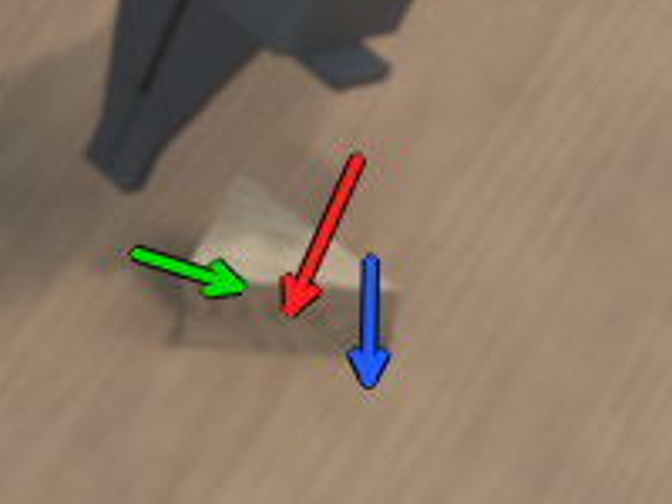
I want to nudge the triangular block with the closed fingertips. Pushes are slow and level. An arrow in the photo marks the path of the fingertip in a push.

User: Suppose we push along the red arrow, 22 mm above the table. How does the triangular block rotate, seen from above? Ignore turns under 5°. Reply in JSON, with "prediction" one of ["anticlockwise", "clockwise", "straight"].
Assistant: {"prediction": "clockwise"}
